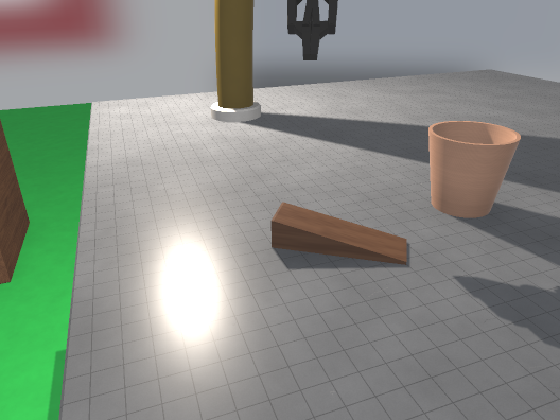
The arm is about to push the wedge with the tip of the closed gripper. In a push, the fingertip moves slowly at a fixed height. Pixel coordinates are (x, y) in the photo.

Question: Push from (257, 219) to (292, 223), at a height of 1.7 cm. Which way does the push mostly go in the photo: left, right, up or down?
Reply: right

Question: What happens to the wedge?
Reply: It slides along with almost no turn.
